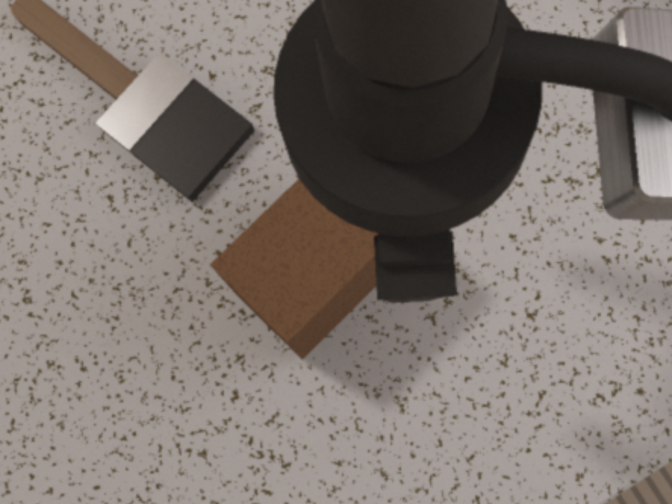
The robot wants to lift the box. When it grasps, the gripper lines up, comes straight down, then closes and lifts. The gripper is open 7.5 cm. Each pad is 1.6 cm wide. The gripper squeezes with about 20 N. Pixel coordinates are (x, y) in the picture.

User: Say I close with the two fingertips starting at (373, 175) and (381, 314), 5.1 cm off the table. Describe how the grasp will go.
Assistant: It slips out as the fingers close.
